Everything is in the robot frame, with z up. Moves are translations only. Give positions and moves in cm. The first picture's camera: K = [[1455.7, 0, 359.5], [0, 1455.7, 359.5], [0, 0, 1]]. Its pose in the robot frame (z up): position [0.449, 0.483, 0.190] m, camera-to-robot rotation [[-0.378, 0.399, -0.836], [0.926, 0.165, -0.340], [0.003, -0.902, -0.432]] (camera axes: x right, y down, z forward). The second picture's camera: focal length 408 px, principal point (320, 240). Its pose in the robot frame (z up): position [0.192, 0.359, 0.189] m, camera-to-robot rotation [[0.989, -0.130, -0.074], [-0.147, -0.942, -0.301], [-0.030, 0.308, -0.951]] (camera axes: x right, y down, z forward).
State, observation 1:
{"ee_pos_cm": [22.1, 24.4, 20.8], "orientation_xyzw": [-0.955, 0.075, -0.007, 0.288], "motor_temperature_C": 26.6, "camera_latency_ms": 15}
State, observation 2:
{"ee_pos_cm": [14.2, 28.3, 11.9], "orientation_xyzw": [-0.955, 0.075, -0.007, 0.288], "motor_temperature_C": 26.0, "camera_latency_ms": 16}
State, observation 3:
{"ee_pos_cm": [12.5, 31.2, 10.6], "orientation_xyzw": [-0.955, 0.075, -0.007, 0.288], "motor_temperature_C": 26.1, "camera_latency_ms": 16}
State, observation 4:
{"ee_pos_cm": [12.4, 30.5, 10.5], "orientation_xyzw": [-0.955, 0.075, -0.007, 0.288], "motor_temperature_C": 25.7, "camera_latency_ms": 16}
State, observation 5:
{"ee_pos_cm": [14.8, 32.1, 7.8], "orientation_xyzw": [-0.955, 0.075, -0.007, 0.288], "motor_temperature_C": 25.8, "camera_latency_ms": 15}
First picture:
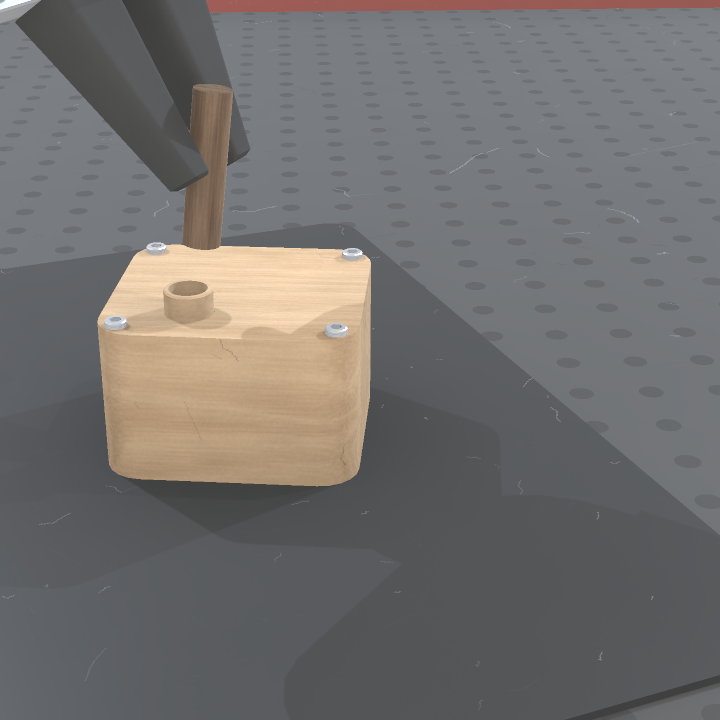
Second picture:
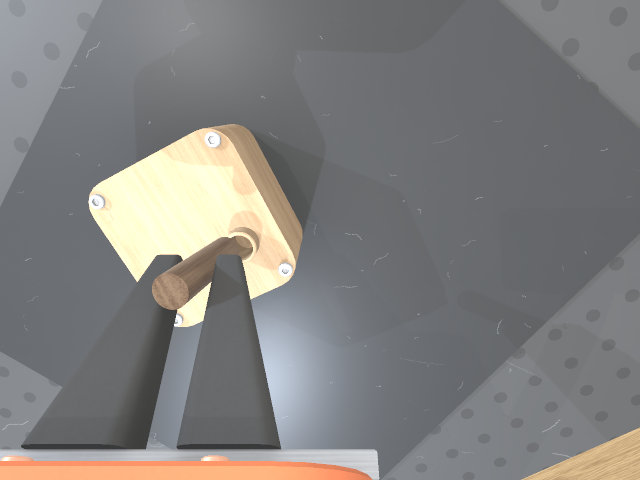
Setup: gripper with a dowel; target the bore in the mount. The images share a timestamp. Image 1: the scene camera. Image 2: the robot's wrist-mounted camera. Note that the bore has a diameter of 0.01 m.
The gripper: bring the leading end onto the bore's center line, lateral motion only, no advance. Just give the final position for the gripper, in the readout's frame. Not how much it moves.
[14.9, 31.7, 7.8]
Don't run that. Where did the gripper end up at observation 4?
[12.4, 30.5, 10.5]
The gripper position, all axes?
[14.8, 32.1, 7.8]
